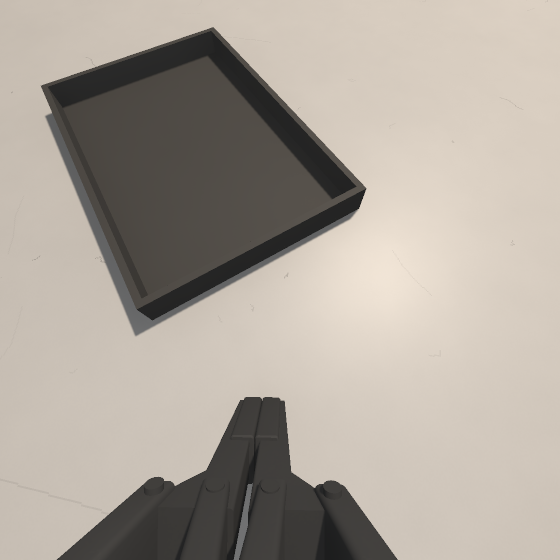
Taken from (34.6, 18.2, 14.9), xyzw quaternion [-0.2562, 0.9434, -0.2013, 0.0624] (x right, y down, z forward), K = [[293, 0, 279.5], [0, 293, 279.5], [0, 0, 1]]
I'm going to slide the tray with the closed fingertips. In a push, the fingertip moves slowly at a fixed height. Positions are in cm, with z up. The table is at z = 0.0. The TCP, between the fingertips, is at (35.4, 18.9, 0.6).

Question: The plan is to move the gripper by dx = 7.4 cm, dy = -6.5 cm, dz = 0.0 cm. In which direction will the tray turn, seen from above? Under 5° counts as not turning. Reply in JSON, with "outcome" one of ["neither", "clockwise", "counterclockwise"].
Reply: {"outcome": "neither"}
